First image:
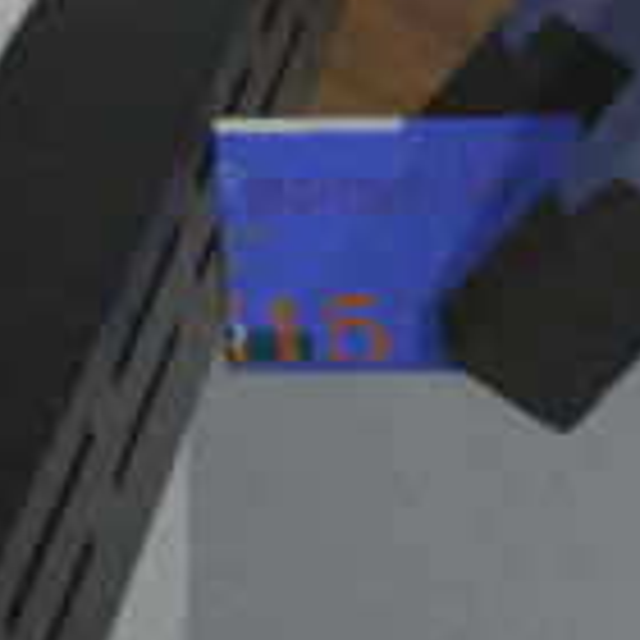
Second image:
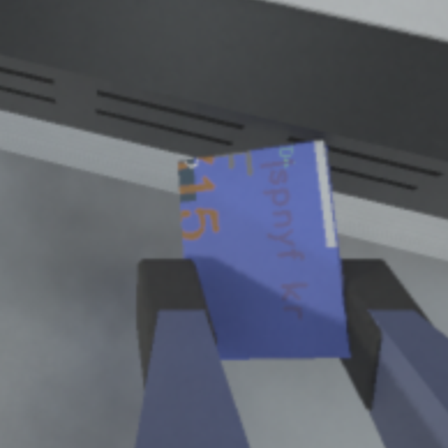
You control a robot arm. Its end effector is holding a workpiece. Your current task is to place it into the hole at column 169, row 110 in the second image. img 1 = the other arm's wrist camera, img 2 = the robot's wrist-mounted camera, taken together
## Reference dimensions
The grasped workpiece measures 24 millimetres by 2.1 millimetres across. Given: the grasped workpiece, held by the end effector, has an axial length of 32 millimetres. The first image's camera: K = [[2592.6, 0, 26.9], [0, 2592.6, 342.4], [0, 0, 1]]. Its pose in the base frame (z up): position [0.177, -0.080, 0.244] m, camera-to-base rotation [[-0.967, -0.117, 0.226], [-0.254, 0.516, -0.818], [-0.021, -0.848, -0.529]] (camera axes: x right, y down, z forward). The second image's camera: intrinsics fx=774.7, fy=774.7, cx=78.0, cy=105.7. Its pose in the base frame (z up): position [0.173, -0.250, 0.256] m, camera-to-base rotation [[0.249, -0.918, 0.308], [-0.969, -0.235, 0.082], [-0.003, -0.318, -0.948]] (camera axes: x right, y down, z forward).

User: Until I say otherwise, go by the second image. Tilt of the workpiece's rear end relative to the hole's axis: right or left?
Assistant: right
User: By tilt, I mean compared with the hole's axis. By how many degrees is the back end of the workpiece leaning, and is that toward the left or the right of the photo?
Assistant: 16°, toward the right.
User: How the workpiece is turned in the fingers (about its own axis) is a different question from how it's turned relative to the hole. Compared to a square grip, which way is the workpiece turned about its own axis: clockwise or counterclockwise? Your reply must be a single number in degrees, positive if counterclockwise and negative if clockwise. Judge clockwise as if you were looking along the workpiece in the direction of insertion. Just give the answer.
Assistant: 29
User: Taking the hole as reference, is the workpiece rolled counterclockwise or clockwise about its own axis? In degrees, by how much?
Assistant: counterclockwise, 28°
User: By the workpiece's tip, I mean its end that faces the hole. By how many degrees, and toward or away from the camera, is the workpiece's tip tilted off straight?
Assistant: 3 degrees, toward the camera.
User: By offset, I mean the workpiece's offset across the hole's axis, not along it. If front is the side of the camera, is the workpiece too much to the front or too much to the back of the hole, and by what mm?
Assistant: Too much to the back, 4 mm.
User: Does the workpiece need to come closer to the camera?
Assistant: Yes.
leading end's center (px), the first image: (219, 243)
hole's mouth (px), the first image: (148, 299)
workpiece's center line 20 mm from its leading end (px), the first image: (453, 241)
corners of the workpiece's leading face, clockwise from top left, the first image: (212, 119), (227, 361), (225, 373), (210, 133)
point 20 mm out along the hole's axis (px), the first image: (397, 328)
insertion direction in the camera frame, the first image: [-0.97, -0.12, 0.23]
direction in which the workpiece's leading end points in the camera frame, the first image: [-1.00, 0.01, -0.02]
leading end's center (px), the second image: (248, 151)
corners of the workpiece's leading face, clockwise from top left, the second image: (177, 160), (322, 139), (325, 142), (182, 162)
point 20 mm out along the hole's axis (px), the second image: (142, 229)
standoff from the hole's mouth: 3 mm
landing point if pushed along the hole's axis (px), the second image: (252, 134)
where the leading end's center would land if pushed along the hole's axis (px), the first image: (184, 240)
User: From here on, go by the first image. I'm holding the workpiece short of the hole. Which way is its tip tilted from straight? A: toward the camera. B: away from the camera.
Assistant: A
